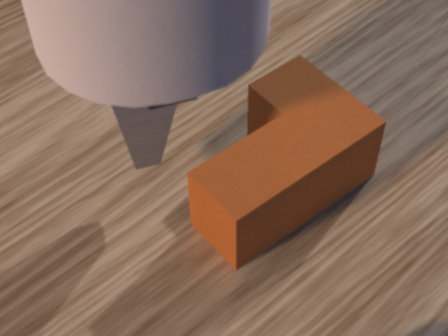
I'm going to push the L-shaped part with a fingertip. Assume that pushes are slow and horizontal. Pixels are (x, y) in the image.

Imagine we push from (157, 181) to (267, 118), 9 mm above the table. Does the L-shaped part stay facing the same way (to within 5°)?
No.

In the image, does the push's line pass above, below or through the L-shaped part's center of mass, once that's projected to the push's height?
Above it

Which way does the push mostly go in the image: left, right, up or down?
right
